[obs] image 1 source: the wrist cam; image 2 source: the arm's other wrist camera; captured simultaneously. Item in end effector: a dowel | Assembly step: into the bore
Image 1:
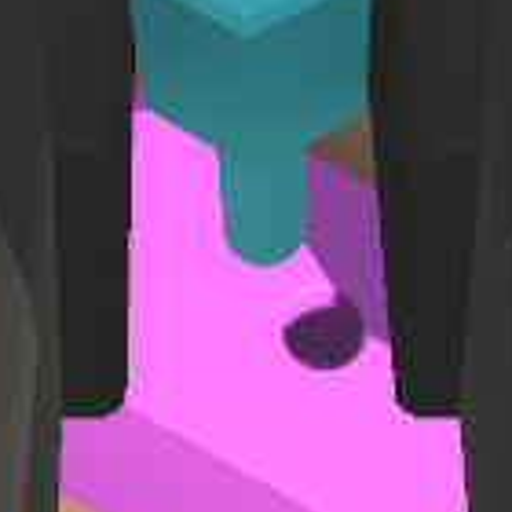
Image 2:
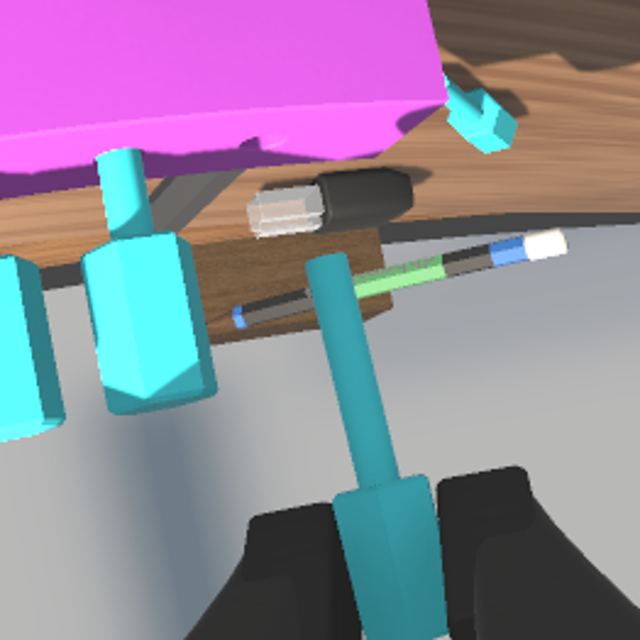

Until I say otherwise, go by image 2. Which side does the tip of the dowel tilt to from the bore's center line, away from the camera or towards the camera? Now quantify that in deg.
0 deg
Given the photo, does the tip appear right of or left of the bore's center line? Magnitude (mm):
Right, 3.7 mm
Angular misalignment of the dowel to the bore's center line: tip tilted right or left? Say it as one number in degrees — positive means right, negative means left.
-2
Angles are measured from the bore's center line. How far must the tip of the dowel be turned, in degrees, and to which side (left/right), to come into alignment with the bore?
2 degrees, right
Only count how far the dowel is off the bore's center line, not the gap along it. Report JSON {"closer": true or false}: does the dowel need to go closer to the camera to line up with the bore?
{"closer": true}
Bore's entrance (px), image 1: (322, 327)
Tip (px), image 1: (264, 227)
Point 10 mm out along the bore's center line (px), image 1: (331, 271)
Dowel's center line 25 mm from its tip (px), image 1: (255, 39)
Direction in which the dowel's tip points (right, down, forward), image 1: [0.04, 0.37, 0.93]
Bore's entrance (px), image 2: (263, 142)
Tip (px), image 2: (325, 259)
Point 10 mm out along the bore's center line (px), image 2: (282, 236)
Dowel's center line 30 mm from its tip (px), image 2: (396, 553)
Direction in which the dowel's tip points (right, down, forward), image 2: [-0.23, -0.97, -0.11]
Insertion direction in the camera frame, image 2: [-0.19, -0.97, -0.12]
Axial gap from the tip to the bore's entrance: 13.0 mm
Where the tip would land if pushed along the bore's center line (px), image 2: (300, 137)
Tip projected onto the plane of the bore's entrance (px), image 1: (258, 303)
